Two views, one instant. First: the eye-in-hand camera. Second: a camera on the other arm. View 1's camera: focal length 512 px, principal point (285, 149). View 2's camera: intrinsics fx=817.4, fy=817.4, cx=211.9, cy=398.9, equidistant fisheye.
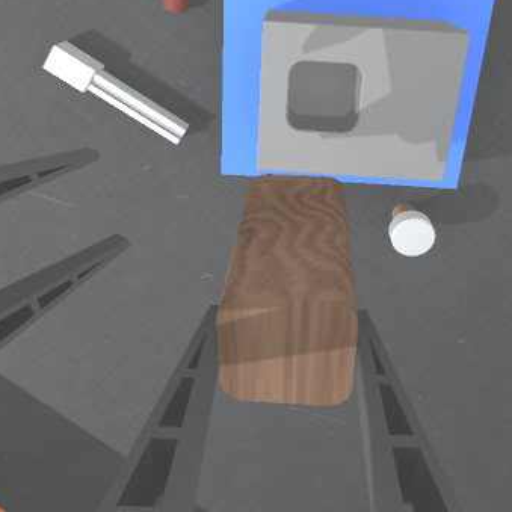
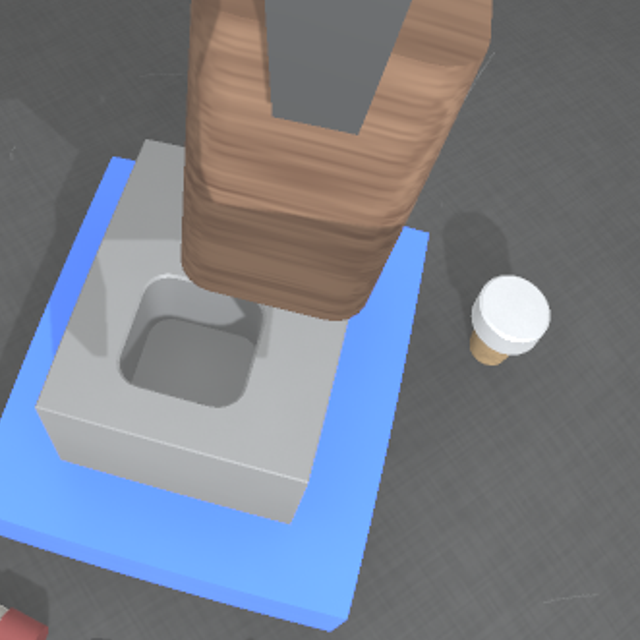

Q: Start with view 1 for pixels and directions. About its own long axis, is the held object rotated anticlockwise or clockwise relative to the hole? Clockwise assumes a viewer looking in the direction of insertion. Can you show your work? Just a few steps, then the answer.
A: Across its tip, its midline runs from (249, 214) to (343, 219)
Matched to the hole, that would run from (249, 213) to (343, 220)
So it's rolled about 2° anticlockwise
Final answer: Anticlockwise
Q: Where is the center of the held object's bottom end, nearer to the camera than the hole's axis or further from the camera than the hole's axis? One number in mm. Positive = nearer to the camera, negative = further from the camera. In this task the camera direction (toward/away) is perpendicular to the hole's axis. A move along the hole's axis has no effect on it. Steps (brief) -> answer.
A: View 1: tip at (296, 217), hole at (324, 98)
View 2: tip at (287, 225), hole at (192, 338)
Let g be the gap along the axis, d the offset away from view 1's camera, and s the offset to the right in view 1
s ≈ -14.0 mm
In view 1 it looks 37.3 mm out along the axis: 0.28 g + 0.96 d + 0.1 s = 37.3
In view 2 it looks 18.7 mm out along the axis: 0.45 g - 0.15 d + 0.88 s = 18.7
Solving: g = 75.1 mm, d = 18.4 mm
Final answer: -18.4
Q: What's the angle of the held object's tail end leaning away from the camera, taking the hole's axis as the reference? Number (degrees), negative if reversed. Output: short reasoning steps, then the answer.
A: Tip at (296, 217)
50 mm back along its center line: (288, 325)
If it were straight, that would be at (295, 317)
The difference has a component of 7.6 px further from the camera
At about 3.32 px/mm, that's 7.6 / 3.32 = 2.3 mm
Its tail end leans asin(2.3 / 50) = 3° that way, so its tip points nearer to the camera
Final answer: 3
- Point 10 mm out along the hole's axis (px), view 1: (325, 104)
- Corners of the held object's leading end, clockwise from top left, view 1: (249, 173), (346, 177), (340, 258), (250, 253)
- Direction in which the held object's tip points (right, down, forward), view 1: [0.06, -0.41, 0.91]
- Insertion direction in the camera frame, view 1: [0.02, -0.37, 0.93]
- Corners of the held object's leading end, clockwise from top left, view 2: (218, 133), (389, 176), (362, 329), (171, 282)
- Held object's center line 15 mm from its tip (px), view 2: (299, 173)
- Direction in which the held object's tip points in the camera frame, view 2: [-0.05, 0.34, 0.94]
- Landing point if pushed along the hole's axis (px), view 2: (258, 397)
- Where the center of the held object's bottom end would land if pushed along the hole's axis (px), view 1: (296, 139)
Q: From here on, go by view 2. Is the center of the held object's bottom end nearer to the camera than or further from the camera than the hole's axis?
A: Nearer
